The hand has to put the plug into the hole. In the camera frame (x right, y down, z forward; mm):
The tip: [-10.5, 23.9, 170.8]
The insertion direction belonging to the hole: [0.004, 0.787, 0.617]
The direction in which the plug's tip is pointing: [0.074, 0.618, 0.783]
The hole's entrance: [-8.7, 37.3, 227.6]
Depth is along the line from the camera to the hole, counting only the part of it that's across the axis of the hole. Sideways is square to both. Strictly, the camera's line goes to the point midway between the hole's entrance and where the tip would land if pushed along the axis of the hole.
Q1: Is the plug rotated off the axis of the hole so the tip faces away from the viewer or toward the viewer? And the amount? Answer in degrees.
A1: away, 13.3°
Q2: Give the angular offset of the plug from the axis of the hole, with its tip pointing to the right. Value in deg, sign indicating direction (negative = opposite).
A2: 5.0
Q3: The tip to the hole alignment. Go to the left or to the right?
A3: right
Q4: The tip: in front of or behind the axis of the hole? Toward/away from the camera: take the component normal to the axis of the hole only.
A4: in front
